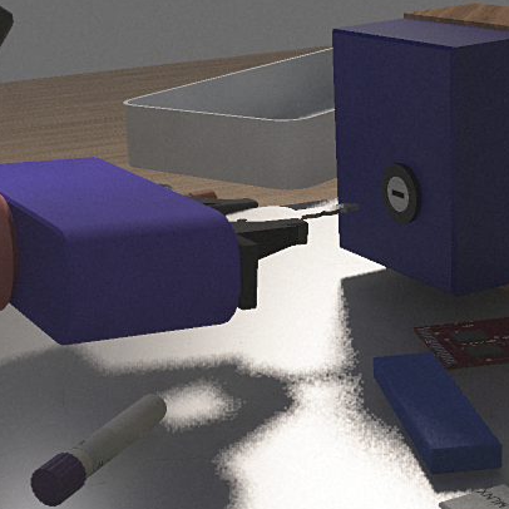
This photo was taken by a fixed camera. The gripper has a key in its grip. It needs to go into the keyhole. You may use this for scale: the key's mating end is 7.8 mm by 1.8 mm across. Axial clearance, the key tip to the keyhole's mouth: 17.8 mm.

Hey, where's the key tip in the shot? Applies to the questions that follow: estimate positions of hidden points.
(357, 206)
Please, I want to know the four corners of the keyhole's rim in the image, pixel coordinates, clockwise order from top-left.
(391, 189), (404, 193), (404, 199), (391, 194)
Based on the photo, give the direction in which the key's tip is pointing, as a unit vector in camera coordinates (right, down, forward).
[0.97, -0.15, 0.19]
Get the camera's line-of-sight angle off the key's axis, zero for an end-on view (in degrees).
69.5°
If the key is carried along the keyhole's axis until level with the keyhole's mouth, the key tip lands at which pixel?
(395, 198)
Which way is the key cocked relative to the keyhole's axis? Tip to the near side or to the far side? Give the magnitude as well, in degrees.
Near side, 11.2°
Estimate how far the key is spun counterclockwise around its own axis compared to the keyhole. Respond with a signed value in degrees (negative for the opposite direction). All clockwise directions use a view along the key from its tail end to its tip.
0.0
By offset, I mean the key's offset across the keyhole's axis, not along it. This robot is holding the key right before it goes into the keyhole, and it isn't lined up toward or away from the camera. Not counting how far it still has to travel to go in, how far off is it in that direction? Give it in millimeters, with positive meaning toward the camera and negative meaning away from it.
-2 mm
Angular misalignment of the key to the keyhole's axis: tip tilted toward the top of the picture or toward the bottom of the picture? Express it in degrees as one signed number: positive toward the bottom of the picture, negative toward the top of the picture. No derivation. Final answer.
3.1
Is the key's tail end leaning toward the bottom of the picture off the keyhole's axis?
No
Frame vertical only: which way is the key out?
Toward the bottom
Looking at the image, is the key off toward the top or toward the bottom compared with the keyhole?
It's off toward the bottom of the image.
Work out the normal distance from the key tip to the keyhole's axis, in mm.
3 mm
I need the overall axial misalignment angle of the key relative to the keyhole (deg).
11.6°
